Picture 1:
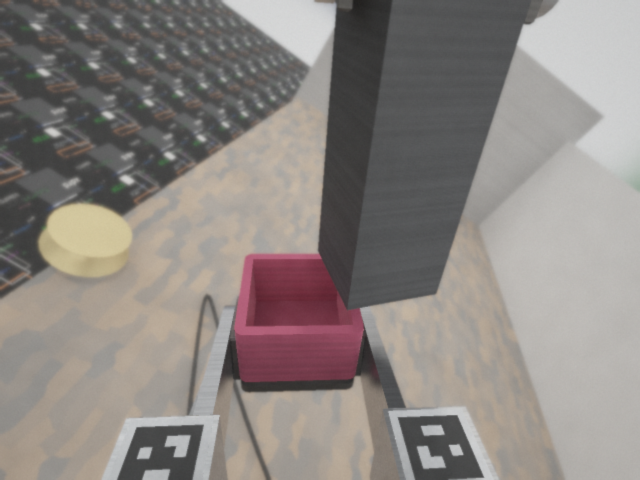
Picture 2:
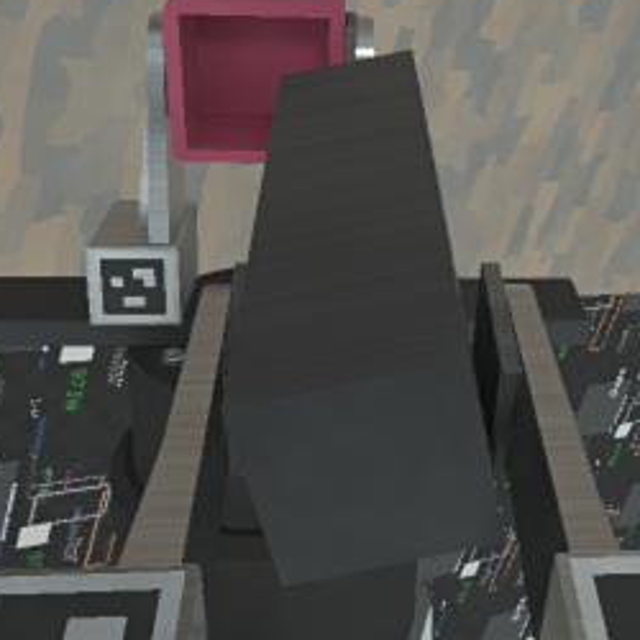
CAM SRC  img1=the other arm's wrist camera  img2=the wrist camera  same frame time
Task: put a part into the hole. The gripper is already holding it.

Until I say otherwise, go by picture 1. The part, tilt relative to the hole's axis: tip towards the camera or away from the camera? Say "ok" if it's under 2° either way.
ok

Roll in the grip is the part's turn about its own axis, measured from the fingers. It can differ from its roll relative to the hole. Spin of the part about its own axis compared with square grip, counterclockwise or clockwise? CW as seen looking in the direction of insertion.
counterclockwise

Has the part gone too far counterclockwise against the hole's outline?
Yes
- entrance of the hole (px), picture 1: [298, 288]
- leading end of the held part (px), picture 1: [373, 271]
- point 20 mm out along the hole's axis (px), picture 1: [300, 225]
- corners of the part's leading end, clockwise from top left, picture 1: [317, 250], [394, 240], [436, 294], [347, 310]
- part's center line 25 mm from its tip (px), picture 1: [390, 179]
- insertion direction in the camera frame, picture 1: [-0.06, 0.81, 0.59]
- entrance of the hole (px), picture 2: [256, 85]
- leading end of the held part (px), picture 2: [360, 122]
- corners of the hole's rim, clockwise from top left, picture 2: [177, 13], [329, 17], [329, 152], [186, 150]
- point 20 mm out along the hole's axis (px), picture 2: [244, 132]
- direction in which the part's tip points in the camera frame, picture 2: [-0.09, -0.41, 0.91]
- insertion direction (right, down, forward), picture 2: [-0.08, -0.42, 0.90]
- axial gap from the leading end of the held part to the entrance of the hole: 8.6 mm
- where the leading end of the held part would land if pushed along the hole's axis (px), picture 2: [360, 103]
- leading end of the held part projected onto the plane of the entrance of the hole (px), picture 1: [369, 296]
